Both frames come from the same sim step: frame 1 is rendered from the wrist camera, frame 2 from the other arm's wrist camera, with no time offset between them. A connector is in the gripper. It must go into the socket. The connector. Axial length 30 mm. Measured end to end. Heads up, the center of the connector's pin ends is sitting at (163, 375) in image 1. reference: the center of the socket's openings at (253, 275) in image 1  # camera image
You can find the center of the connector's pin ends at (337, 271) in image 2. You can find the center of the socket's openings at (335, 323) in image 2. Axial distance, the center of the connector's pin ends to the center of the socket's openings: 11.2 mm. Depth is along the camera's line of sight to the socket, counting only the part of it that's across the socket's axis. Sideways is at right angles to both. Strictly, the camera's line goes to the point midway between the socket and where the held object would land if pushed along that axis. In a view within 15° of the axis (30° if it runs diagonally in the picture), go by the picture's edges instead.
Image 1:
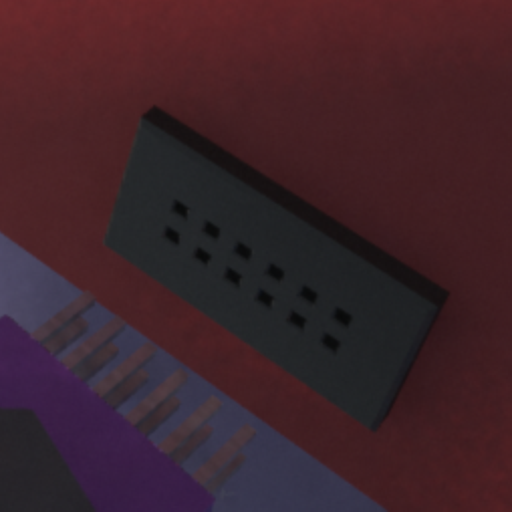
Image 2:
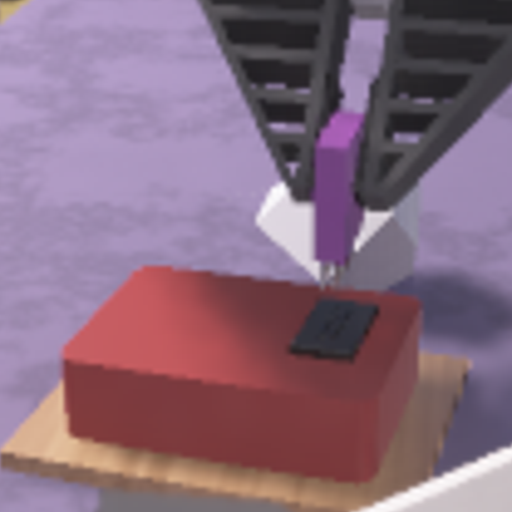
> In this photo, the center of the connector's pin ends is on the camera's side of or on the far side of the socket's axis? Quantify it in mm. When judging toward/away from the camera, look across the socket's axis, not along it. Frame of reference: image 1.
Far side, 0.1 mm

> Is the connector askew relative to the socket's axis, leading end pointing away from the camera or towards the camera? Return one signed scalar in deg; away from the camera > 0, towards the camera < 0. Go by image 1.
-4

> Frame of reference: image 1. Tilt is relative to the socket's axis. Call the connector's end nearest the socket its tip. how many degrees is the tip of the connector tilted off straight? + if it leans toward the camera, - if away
+4°

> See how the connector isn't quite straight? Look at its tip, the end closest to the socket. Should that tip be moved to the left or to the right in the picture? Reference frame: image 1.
Left

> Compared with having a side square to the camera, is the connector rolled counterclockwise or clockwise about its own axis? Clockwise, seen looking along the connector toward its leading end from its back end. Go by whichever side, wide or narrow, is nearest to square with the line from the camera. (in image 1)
Counterclockwise

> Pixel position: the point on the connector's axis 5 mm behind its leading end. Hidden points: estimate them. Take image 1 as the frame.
(110, 421)

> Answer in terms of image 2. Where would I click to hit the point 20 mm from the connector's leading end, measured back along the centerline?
(340, 177)

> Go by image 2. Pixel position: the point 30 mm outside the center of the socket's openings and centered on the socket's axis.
(337, 179)

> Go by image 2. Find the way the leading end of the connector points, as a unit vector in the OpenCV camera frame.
[0.00, 0.88, 0.48]

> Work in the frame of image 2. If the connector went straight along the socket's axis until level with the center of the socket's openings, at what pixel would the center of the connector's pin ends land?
(336, 323)

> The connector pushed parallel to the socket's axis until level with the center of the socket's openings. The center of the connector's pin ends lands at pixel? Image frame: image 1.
(253, 277)
